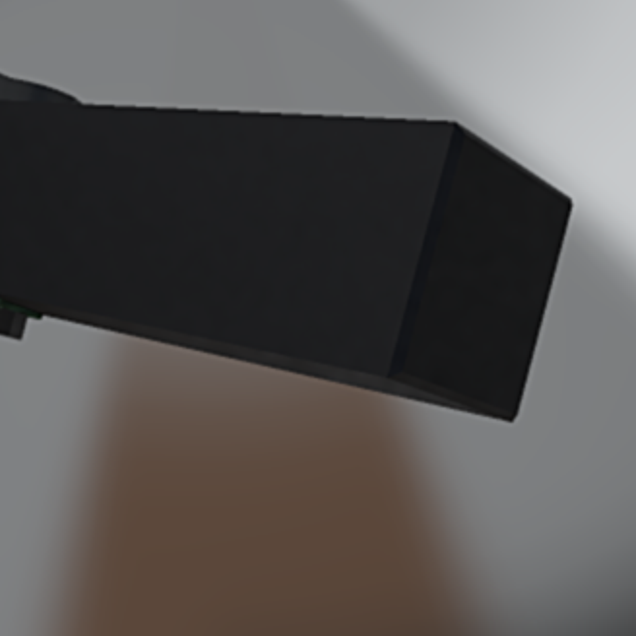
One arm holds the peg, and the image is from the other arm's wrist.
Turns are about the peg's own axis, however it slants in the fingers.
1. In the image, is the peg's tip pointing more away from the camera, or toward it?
Toward
